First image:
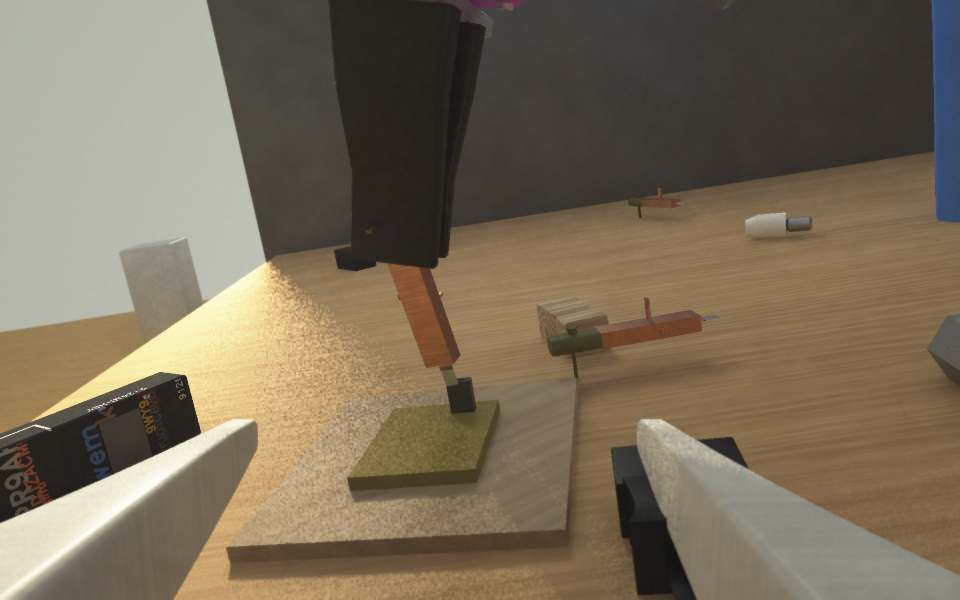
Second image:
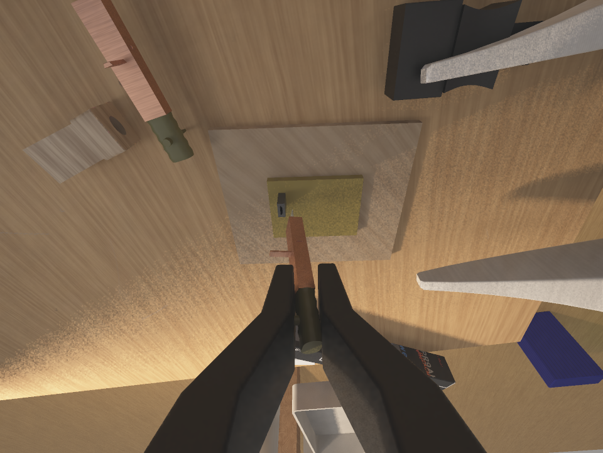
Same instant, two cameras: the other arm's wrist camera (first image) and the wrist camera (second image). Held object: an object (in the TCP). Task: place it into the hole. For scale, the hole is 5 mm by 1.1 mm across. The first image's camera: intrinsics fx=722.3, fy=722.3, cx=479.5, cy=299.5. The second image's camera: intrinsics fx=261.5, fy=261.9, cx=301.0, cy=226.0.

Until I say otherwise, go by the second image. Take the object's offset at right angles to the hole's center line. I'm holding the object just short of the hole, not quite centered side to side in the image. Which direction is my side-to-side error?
Rightward.
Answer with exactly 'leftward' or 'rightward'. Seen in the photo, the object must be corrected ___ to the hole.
leftward
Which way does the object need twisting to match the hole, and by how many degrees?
Counterclockwise, 13°
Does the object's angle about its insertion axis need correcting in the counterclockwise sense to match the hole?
Yes.
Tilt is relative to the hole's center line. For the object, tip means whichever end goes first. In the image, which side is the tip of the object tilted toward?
Left
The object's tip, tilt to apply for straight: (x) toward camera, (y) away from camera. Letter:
y
